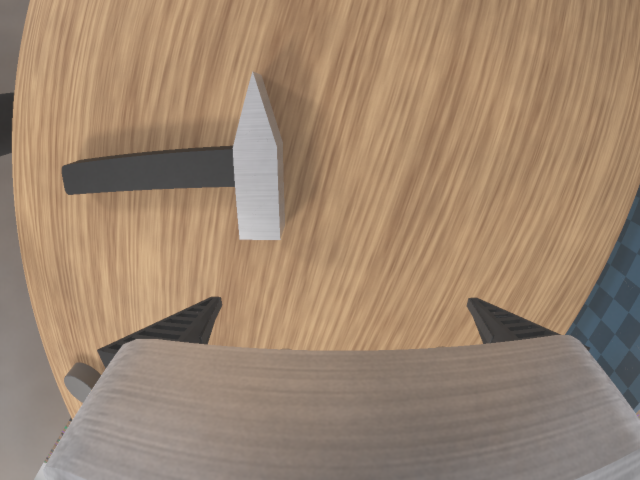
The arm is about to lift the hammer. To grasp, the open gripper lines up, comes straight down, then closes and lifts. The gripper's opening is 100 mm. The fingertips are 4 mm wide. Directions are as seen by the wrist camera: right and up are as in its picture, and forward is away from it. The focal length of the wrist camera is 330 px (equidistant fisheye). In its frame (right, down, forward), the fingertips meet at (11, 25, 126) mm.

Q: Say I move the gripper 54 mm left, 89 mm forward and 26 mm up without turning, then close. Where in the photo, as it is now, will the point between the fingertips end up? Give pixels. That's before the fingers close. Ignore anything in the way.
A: (254, 238)

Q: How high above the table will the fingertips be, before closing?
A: 33 mm

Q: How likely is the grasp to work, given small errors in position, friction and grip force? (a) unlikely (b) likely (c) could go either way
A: a
